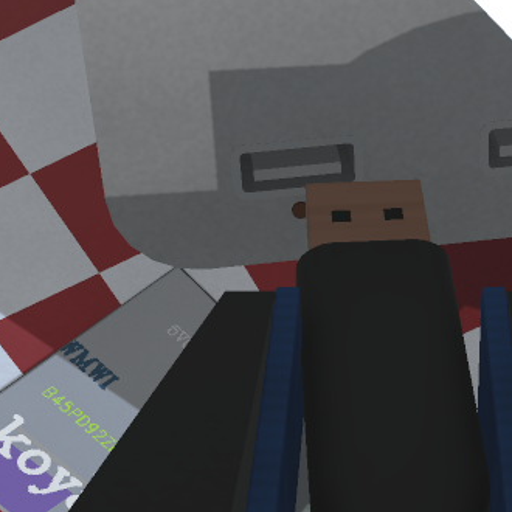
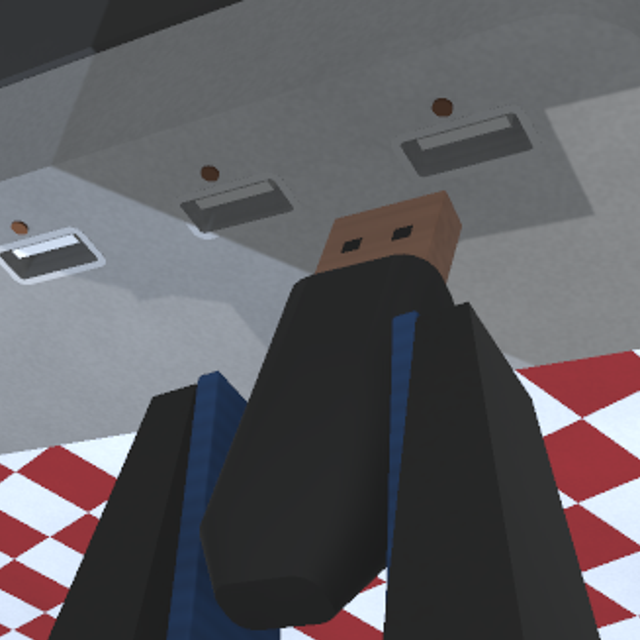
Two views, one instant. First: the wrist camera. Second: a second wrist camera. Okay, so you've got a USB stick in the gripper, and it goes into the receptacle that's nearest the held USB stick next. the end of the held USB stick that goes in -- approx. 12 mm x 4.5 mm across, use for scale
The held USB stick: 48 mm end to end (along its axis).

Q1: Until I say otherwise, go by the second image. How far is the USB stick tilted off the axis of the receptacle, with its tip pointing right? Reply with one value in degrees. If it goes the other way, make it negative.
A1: 2
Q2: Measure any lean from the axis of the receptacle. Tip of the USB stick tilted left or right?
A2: Right
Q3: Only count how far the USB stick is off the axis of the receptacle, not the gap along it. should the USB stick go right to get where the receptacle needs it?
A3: yes
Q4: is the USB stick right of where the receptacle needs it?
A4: no
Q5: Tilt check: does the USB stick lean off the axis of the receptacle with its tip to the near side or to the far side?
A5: Far side
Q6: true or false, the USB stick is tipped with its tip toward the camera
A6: false
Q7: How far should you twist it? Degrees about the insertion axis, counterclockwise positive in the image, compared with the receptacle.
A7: +2
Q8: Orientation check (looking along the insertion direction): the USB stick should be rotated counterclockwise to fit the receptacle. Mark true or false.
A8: True
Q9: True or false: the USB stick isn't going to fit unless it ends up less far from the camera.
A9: True
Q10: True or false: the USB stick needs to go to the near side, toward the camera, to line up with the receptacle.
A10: True
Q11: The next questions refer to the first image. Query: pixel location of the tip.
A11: (362, 196)
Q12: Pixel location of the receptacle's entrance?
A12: (297, 167)
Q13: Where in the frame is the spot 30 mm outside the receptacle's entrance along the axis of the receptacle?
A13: (331, 325)
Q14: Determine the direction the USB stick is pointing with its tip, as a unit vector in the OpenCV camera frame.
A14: [-0.09, -0.66, 0.75]
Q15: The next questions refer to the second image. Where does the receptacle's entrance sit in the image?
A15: (465, 145)
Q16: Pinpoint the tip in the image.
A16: (397, 221)
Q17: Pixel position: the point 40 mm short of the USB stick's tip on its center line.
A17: (298, 527)
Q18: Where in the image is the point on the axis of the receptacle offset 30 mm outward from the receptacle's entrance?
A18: (409, 388)
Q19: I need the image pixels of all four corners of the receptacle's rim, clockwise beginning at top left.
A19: (398, 143), (514, 111), (534, 148), (420, 178)
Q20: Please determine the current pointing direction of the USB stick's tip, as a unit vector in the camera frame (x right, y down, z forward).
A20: [0.25, -0.71, 0.65]
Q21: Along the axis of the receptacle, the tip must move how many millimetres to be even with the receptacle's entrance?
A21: 8.2 mm
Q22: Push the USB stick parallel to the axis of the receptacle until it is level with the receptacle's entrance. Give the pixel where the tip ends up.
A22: (413, 162)
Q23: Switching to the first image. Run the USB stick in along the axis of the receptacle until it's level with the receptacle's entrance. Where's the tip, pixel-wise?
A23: (352, 159)
